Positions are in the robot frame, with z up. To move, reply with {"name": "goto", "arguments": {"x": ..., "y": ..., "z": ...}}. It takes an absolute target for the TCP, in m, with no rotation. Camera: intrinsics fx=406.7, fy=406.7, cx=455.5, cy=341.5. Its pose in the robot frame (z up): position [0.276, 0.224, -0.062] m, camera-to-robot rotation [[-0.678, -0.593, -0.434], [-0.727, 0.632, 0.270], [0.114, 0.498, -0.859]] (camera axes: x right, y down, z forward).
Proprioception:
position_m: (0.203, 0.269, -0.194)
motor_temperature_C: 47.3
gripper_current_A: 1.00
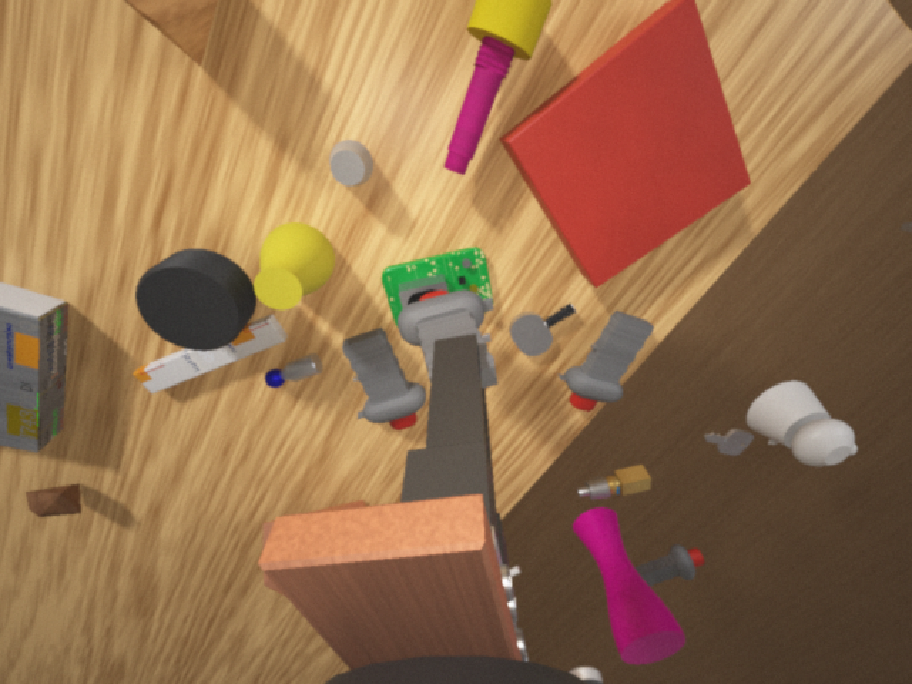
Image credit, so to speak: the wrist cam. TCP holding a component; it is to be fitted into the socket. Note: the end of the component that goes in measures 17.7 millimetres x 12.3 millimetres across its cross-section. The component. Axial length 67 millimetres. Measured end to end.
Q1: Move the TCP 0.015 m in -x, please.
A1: {"name": "goto", "arguments": {"x": 0.188, "y": 0.269, "z": -0.194}}
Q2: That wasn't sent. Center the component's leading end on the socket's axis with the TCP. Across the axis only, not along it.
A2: {"name": "goto", "arguments": {"x": 0.201, "y": 0.276, "z": -0.194}}
